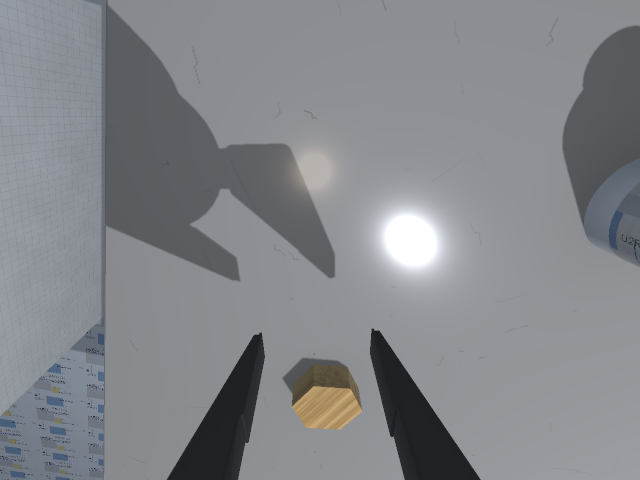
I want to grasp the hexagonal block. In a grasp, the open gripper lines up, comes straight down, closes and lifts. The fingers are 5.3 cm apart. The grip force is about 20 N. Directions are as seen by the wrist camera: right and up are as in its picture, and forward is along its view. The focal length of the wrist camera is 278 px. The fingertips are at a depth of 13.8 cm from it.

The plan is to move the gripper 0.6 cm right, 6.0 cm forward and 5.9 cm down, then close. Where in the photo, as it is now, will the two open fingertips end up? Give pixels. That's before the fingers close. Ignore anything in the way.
[289, 395] and [363, 392]

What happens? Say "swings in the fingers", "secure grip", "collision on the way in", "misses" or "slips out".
secure grip
